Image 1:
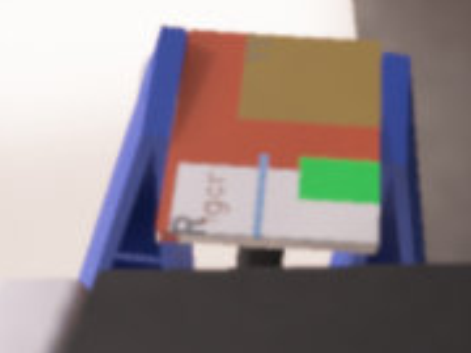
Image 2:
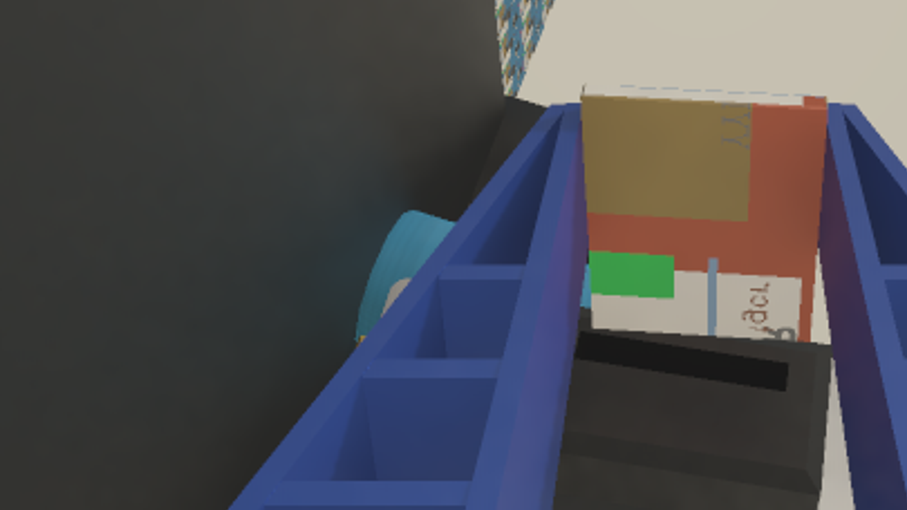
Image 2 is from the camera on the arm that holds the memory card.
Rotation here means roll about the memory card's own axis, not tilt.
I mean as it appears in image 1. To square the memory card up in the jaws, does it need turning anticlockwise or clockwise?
Clockwise
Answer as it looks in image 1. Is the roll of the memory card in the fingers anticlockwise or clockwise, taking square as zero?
Anticlockwise
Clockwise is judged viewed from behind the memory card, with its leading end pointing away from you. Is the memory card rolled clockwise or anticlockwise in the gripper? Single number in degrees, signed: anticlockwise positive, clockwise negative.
-4
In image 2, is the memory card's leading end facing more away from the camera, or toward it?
Away
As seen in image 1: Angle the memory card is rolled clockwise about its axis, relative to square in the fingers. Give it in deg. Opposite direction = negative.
-4
